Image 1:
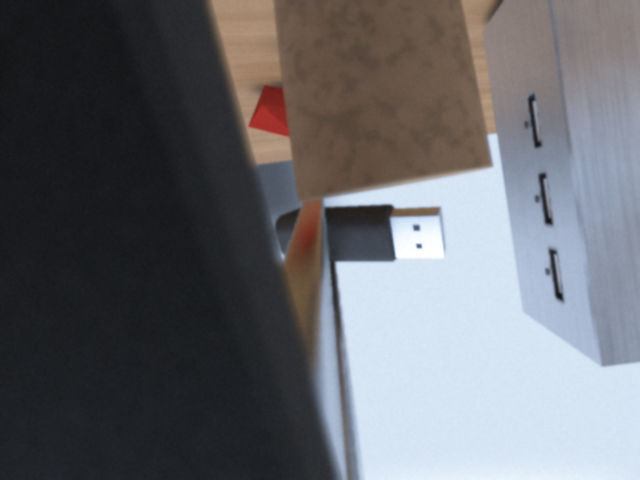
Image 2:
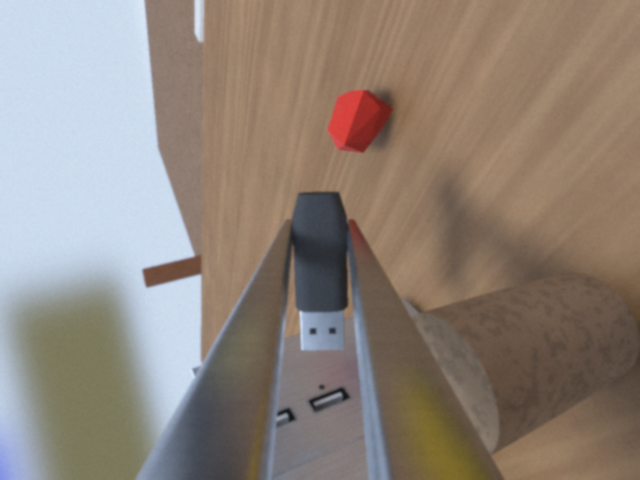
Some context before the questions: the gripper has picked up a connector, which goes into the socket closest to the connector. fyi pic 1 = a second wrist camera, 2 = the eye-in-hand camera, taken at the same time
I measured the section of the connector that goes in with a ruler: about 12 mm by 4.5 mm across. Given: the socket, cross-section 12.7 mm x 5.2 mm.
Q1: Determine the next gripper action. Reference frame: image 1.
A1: Swing the connector's back end 8 degrees toward the bottom of the picture and 17 degrees to the near side, pivoting on its leading end. Turn it 26 degrees counterclockwise, as seen from its back end. Shift the connector 4 mm toward the top of the picture and 3 mm to the far side. Then slide it straight in.
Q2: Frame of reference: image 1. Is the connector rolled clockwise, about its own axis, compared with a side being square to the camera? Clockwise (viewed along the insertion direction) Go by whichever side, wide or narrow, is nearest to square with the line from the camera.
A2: yes
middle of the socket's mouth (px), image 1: [545, 198]
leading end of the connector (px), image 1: [442, 232]
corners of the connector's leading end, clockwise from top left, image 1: [441, 205], [446, 247], [444, 257], [439, 215]
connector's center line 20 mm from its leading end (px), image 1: [363, 233]
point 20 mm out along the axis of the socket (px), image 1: [462, 212]
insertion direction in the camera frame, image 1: [0.98, -0.16, -0.10]
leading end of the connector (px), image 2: [323, 347]
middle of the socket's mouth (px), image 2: [329, 399]
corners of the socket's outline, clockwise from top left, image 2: [307, 400], [343, 386], [350, 397], [314, 412]
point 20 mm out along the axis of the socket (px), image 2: [329, 351]
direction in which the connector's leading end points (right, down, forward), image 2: [0.03, 0.98, 0.20]
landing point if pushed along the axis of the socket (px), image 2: [323, 410]
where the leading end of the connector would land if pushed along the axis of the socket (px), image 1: [552, 214]
